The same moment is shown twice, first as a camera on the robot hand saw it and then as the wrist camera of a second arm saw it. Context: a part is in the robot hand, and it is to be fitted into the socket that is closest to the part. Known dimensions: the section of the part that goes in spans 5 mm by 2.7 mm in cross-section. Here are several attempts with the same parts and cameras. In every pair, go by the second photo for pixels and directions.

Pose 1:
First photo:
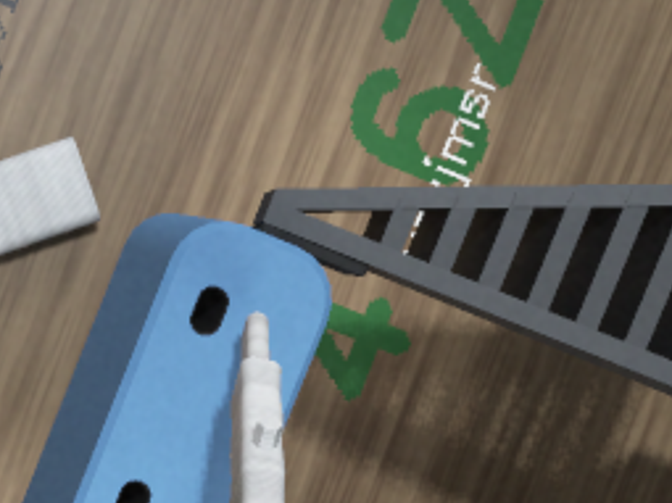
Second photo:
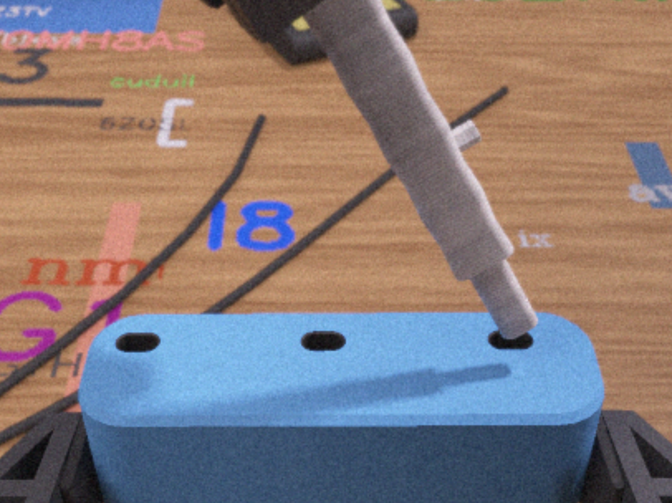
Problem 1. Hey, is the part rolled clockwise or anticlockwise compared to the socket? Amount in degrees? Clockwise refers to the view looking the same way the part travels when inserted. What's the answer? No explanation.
anticlockwise, 12.8°
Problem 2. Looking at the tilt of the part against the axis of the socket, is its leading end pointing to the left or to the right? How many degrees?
right, 26.7°
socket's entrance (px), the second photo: (510, 339)
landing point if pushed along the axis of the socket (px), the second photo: (514, 363)

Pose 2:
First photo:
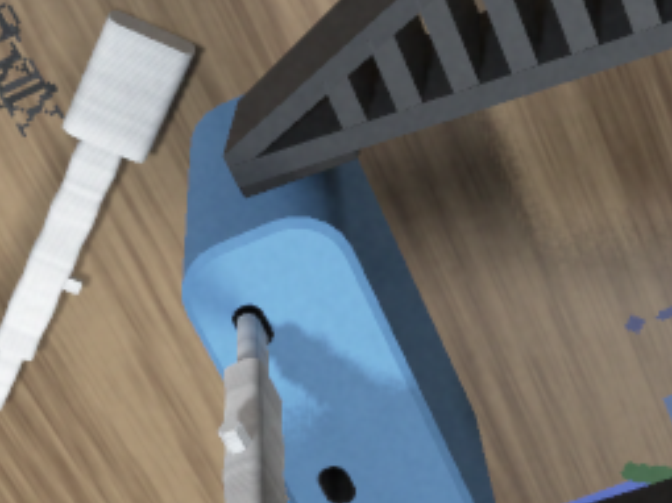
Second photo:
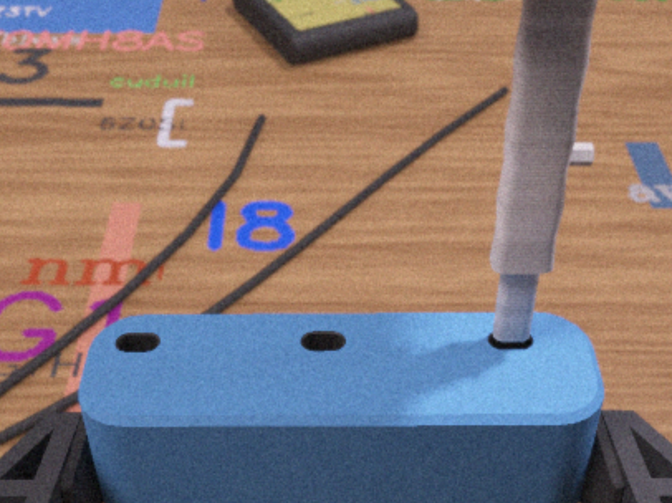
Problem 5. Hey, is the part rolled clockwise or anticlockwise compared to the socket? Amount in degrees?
0.0°
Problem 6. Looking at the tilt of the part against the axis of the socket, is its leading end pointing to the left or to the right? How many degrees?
0.0°
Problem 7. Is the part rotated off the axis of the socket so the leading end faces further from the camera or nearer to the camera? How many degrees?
further, 0.2°
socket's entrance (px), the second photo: (510, 339)
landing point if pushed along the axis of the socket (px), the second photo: (510, 339)

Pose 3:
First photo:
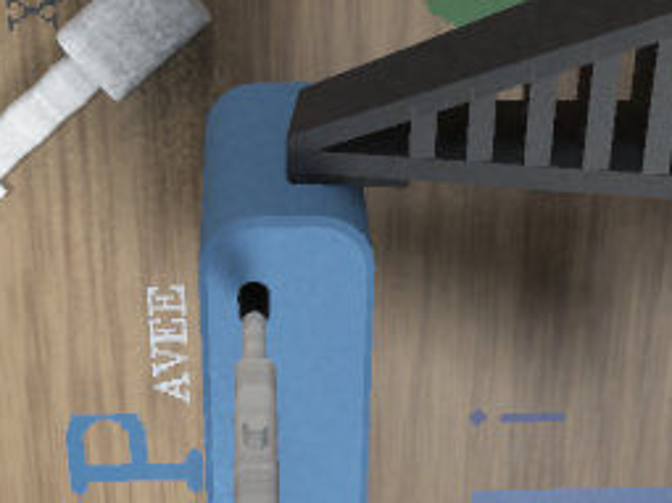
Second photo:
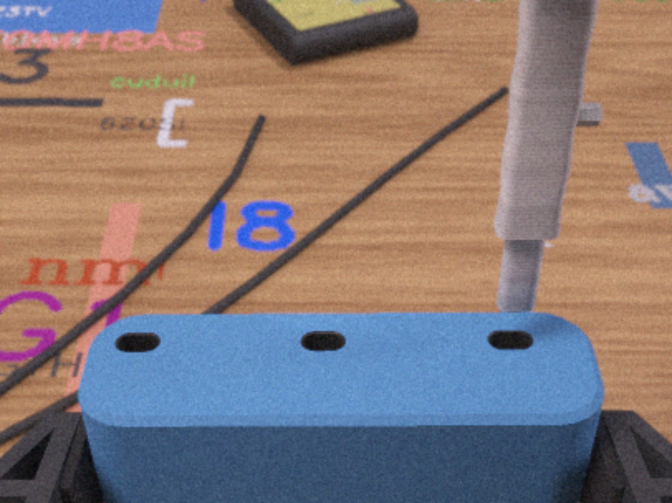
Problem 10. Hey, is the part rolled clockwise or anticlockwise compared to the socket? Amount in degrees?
0.0°
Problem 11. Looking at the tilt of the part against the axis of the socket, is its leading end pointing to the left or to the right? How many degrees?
0.0°
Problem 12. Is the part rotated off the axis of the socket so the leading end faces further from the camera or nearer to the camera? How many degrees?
0.0°
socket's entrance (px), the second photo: (510, 339)
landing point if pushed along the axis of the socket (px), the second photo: (510, 339)

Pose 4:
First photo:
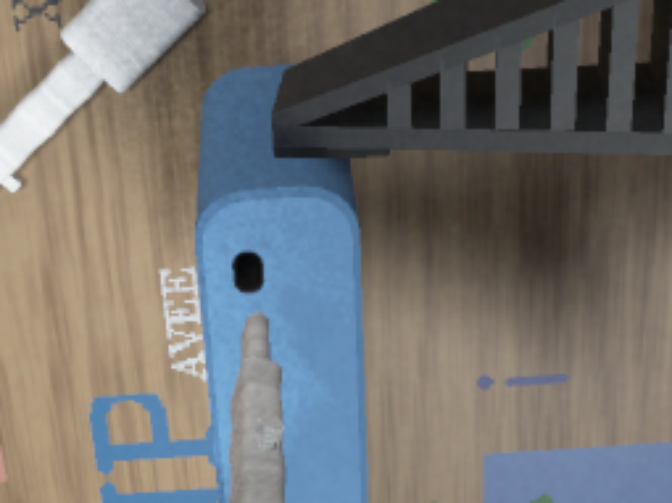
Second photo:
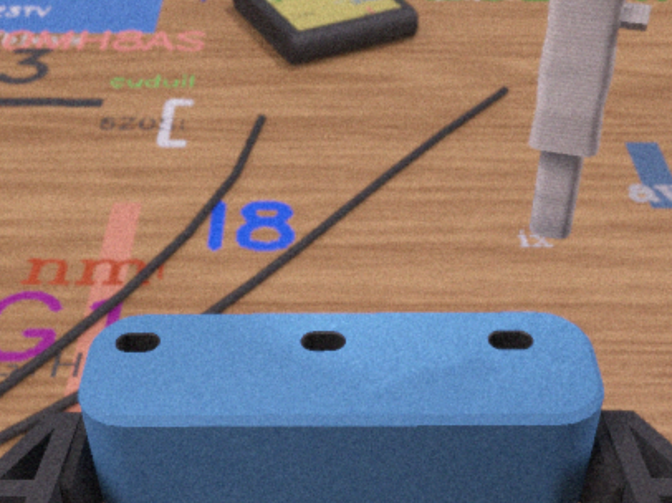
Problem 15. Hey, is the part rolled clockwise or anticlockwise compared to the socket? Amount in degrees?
clockwise, 17.3°
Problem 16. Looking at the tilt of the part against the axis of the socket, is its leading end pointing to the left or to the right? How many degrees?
0.0°
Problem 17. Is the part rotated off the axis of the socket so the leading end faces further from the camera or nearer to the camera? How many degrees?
0.0°
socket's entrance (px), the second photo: (510, 339)
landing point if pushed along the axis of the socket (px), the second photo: (531, 344)

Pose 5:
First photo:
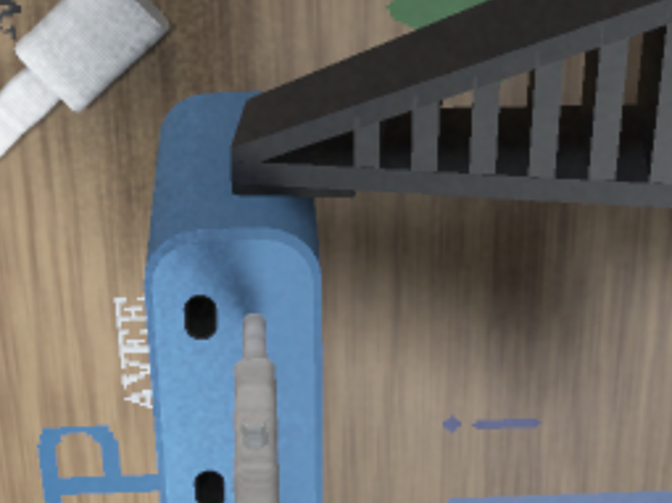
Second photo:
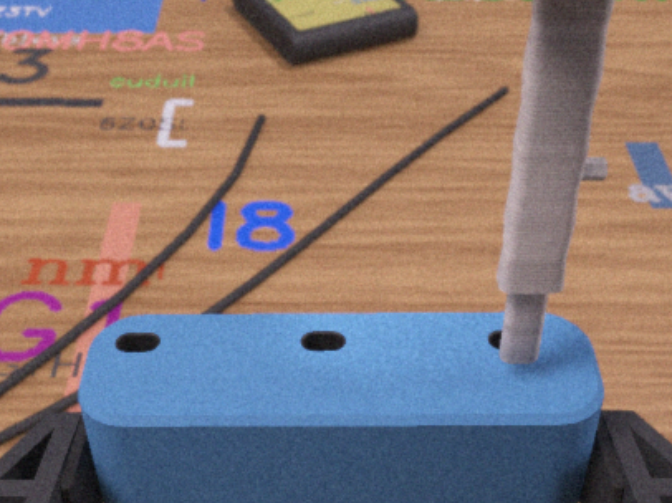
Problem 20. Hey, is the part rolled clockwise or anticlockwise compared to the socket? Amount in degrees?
anticlockwise, 0.2°
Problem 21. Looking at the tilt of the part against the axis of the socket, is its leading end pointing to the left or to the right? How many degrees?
0.0°
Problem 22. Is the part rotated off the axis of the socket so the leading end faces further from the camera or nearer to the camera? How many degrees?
0.0°
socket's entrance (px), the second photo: (510, 339)
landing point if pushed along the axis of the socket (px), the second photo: (515, 373)
